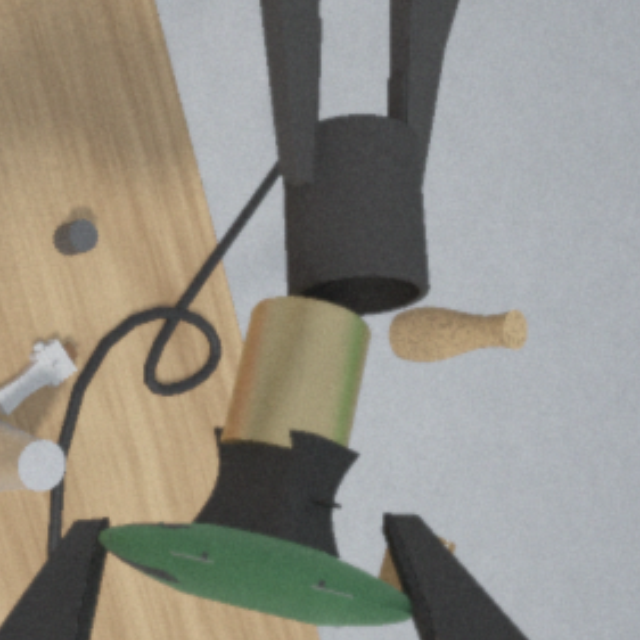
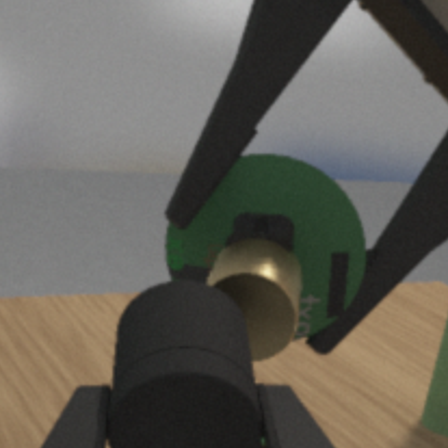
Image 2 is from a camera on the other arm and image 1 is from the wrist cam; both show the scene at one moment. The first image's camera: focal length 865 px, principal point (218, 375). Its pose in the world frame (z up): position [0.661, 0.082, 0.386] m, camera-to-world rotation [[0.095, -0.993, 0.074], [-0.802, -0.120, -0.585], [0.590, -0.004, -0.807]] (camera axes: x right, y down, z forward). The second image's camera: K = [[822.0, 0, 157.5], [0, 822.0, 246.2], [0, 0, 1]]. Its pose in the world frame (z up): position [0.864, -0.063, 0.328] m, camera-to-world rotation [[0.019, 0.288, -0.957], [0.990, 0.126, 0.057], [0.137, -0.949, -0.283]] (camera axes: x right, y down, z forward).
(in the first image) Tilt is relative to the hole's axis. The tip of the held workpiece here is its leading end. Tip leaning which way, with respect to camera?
Away from the camera.
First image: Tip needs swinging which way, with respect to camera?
Toward the camera.
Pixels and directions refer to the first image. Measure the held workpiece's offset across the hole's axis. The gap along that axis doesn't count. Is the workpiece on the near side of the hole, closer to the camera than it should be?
Yes
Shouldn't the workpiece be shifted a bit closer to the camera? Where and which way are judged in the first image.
No
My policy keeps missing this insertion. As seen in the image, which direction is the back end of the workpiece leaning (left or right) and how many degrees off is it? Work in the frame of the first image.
Left, 14 degrees
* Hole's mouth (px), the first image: (357, 296)
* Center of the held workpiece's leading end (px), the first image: (311, 319)
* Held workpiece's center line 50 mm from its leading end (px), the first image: (254, 577)
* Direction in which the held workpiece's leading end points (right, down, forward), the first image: [0.23, -0.94, 0.24]
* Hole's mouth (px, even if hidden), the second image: (181, 336)
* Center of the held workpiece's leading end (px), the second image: (246, 318)
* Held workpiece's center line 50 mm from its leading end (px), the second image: (263, 251)
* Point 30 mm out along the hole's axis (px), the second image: (179, 270)
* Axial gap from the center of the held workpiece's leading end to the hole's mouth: 7.8 mm
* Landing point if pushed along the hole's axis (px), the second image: (249, 336)
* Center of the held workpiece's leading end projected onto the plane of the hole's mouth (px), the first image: (310, 280)
